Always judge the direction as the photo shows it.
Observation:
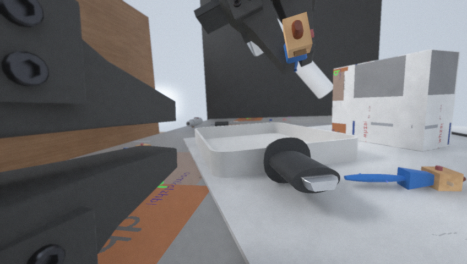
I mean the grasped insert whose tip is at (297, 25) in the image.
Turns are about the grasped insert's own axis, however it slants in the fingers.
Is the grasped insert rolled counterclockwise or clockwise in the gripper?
Clockwise
